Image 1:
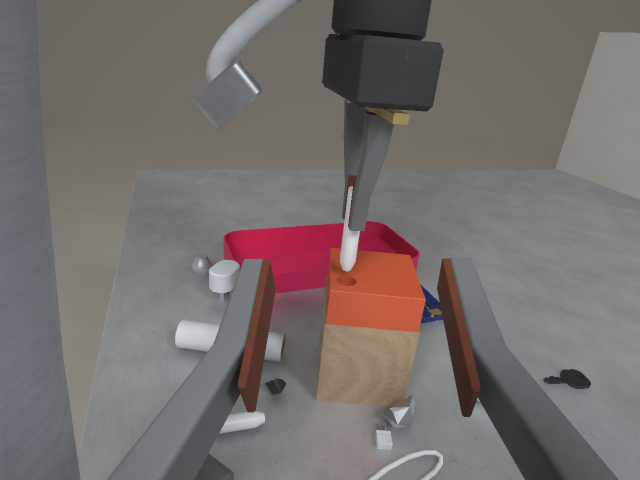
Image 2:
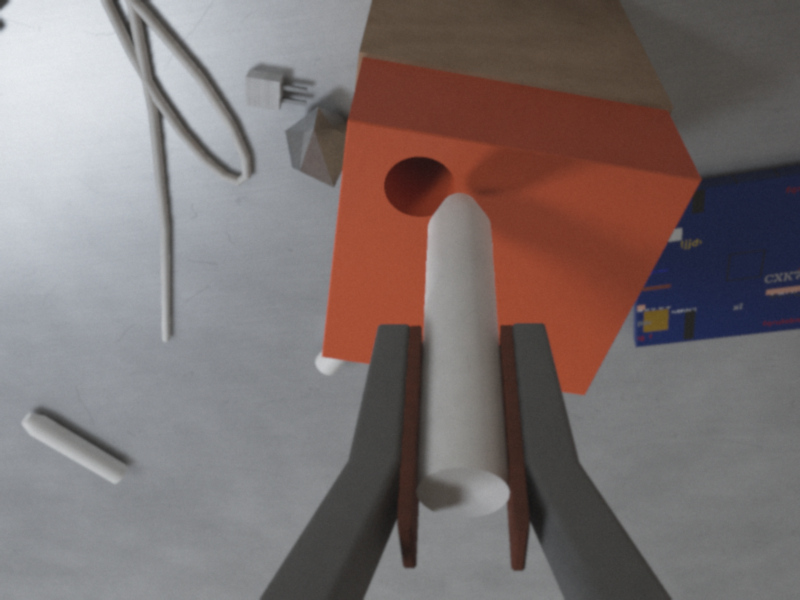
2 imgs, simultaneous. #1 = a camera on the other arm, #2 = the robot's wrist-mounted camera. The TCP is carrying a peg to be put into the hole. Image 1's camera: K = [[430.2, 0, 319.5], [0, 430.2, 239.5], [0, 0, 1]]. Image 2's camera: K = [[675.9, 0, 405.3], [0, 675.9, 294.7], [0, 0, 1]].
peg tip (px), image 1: [346, 269]
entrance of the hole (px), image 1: [346, 280]
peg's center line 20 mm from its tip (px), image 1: [349, 246]
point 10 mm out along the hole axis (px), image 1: [348, 269]
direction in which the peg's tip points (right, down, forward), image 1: [-0.09, 0.90, 0.42]
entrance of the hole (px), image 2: [419, 187]
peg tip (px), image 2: [459, 207]
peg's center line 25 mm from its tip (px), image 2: [460, 287]
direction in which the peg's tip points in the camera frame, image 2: [0.05, -0.68, 0.73]
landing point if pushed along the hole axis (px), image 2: [459, 191]
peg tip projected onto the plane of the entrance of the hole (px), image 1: [345, 275]

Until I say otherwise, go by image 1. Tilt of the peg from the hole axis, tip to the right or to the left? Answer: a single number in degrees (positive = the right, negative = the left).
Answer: 0

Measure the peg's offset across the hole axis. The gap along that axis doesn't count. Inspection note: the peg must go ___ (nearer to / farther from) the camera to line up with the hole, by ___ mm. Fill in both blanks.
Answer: Nearer to, 8 mm

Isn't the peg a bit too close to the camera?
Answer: No

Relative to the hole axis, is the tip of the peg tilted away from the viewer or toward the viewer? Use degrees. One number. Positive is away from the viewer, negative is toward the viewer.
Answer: 0
